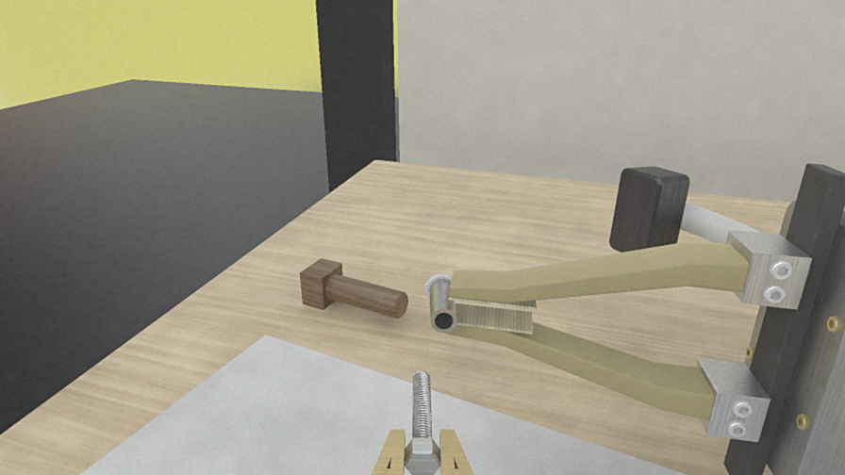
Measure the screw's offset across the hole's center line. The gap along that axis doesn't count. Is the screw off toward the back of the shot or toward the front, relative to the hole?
Toward the back

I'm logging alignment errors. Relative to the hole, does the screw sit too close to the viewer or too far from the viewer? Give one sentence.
It sits too far from the viewer.

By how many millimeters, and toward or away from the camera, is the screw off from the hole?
19.4 mm away from the camera.

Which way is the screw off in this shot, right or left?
It's off to the left.

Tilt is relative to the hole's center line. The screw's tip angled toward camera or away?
toward

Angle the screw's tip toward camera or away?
away
